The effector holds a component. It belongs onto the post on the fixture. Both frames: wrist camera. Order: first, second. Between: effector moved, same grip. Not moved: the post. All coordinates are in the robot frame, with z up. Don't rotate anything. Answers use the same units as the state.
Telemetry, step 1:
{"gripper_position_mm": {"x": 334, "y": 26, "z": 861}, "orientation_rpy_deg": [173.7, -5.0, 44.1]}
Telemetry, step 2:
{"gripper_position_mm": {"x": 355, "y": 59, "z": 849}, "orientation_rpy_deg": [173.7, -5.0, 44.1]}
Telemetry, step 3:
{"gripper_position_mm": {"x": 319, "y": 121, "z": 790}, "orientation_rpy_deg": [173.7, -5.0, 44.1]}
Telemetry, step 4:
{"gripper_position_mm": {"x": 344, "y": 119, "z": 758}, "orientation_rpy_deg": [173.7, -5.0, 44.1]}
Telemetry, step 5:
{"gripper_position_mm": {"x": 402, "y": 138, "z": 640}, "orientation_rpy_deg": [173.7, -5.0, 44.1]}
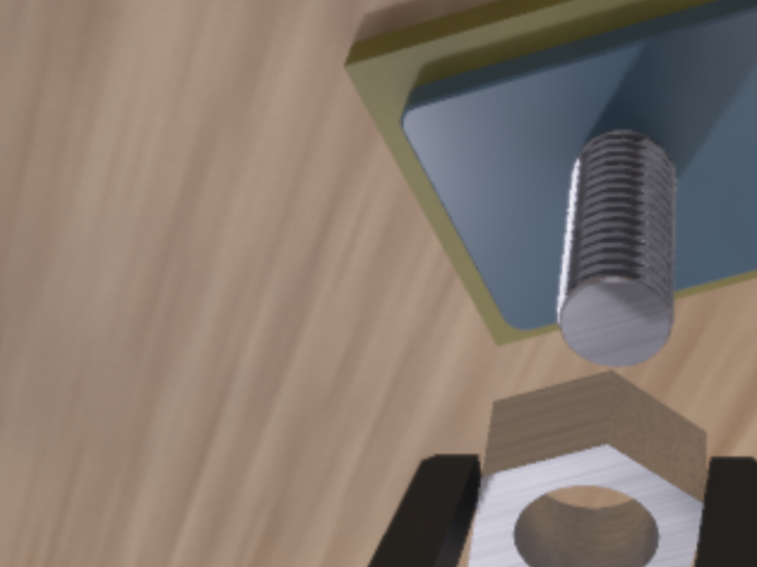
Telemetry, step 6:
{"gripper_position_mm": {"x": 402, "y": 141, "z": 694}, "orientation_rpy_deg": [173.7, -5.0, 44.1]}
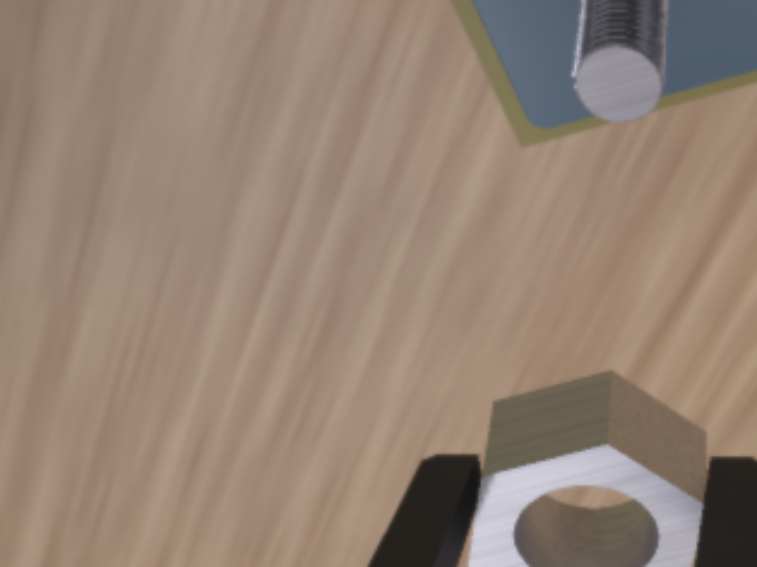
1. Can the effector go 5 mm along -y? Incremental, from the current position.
{"x": 0, "y": -5, "z": 0}
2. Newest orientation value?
[173.7, -5.0, 44.1]
